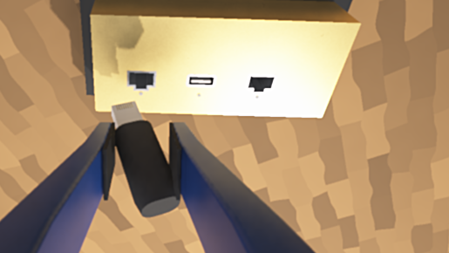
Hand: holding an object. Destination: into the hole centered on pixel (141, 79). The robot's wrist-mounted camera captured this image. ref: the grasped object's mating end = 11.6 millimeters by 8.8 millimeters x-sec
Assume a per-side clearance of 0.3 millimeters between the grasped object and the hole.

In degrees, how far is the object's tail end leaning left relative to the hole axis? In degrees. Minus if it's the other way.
-18

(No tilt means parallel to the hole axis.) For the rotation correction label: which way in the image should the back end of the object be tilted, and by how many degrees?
Left, 18°

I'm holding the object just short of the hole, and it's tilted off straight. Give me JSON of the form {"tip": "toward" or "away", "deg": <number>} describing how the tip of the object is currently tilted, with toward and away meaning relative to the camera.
{"tip": "toward", "deg": 10}

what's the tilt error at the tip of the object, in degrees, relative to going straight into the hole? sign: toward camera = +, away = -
+10°

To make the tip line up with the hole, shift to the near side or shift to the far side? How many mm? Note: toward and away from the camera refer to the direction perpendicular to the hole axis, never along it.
6.8 mm to the near side

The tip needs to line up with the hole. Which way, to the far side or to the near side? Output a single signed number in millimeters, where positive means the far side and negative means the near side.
-6.8
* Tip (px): (123, 107)
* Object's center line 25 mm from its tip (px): (138, 148)
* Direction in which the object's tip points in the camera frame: [-0.30, -0.70, 0.65]
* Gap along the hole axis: 15.0 mm
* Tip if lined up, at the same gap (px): (141, 96)
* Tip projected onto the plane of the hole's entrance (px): (124, 89)
